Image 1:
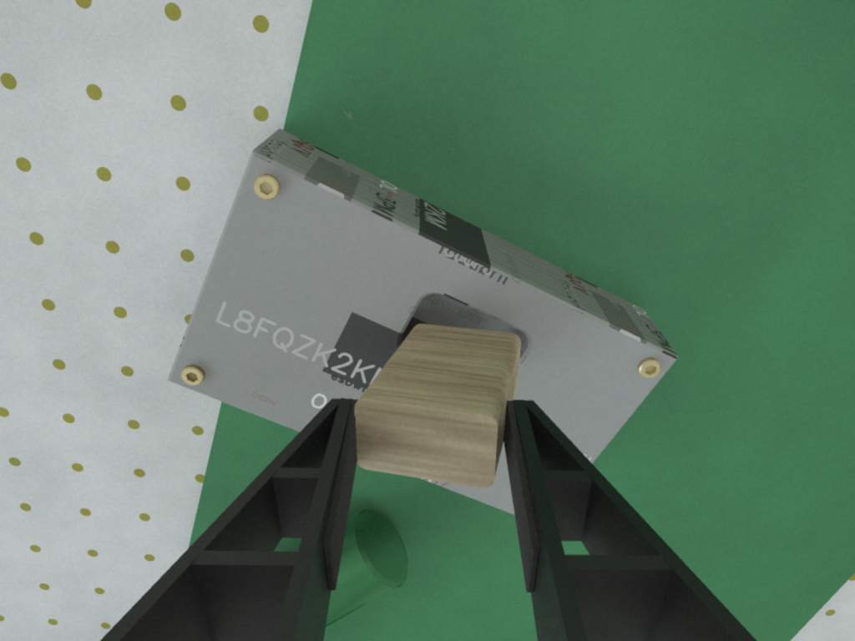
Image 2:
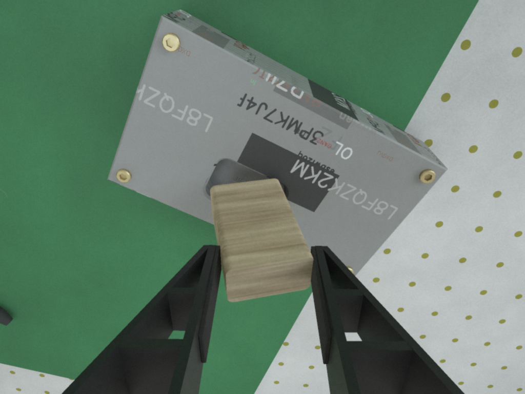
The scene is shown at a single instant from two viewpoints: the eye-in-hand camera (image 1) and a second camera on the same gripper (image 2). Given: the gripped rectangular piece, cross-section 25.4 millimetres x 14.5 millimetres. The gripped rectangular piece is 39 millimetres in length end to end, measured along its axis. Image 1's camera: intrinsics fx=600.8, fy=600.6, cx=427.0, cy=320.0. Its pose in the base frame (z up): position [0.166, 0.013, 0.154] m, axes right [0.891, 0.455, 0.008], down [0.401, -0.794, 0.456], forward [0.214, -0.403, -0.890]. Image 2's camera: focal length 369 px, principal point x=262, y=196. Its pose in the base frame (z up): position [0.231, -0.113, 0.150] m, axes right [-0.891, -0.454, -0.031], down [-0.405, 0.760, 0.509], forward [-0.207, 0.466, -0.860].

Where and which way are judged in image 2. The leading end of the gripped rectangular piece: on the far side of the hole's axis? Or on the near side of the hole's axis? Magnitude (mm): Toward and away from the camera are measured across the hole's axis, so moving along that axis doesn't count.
0.5 mm to the near side
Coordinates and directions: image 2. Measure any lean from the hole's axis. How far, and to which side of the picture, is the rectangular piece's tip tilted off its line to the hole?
15° to the left
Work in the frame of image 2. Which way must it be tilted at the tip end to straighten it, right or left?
right
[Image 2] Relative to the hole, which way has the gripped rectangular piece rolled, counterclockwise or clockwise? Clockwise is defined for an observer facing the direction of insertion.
Counterclockwise
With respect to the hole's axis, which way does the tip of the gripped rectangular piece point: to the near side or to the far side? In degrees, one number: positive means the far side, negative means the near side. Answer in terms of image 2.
-5
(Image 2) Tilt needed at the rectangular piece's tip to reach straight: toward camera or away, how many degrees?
Away, 5°
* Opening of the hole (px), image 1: x=464, y=344
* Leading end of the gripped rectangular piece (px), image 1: x=465, y=357
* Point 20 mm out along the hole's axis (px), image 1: x=470, y=390
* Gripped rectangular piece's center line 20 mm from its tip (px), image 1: x=447, y=394
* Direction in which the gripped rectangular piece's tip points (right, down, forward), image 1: [0.24, -0.33, 0.91]
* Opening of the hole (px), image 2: x=245, y=191
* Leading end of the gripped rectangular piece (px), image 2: x=245, y=197
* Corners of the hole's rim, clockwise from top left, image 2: x=220, y=156, x=290, y=189, x=268, y=223, x=201, y=194
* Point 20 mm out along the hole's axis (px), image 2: x=241, y=221
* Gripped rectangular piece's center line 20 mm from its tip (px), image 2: x=256, y=234
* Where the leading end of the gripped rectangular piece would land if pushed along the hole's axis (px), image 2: x=246, y=190
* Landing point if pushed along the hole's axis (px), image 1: x=463, y=345
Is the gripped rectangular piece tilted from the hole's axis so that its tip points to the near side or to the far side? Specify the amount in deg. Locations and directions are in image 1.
9 degrees to the far side
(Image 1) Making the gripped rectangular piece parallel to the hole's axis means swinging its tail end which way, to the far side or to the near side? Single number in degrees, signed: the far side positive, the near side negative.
+9
